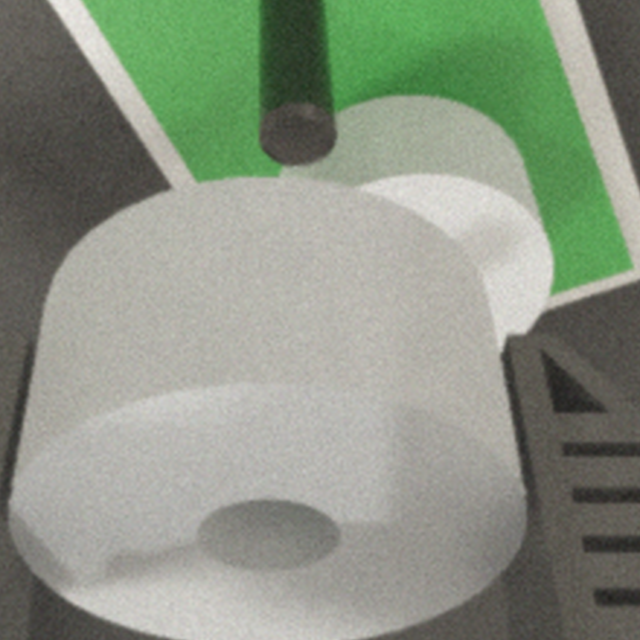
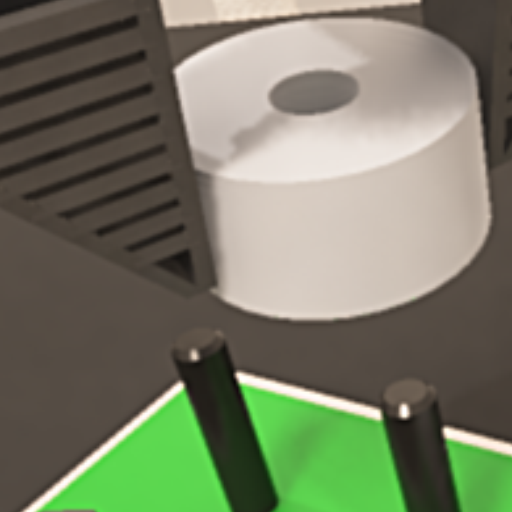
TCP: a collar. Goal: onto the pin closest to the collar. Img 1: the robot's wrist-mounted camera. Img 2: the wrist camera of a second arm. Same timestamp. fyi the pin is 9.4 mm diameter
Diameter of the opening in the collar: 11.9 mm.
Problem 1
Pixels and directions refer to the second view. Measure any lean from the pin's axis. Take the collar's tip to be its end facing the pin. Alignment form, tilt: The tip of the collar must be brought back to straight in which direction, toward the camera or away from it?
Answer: The tip must be brought back 6.3° toward the camera.

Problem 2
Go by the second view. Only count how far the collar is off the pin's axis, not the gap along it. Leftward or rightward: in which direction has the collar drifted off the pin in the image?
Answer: Leftward

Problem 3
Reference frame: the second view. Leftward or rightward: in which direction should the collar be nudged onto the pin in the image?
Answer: Rightward

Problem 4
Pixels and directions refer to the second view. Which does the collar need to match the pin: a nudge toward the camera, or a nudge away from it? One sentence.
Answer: It needs a nudge away from the camera.

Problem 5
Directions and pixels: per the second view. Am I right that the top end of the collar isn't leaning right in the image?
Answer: No
